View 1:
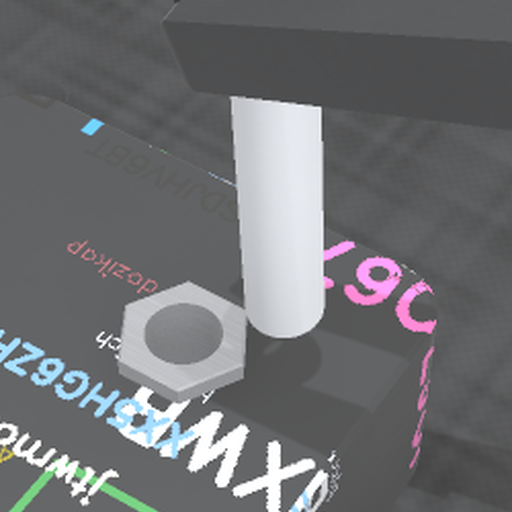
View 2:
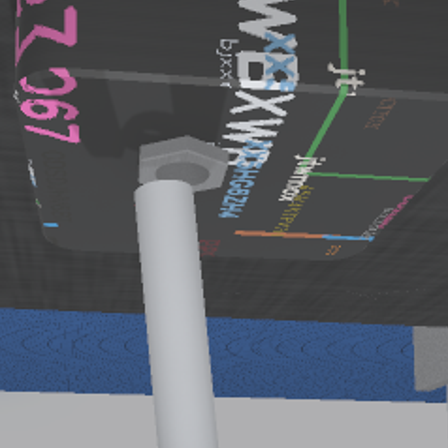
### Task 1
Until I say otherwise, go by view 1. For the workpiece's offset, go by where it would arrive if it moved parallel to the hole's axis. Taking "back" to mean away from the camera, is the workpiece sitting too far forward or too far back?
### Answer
too far forward
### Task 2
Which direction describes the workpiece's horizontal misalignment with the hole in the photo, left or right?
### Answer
Right
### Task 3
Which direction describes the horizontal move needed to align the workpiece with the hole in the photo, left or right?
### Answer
Left
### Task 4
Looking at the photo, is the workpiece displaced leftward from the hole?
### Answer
No
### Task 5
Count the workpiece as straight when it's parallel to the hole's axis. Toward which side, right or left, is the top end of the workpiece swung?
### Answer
left
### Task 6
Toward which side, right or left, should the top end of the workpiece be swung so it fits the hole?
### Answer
right
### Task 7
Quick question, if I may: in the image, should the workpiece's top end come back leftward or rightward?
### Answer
It should come back 3.1° rightward.
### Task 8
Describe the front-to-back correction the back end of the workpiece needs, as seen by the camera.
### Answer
Leaning away from the camera
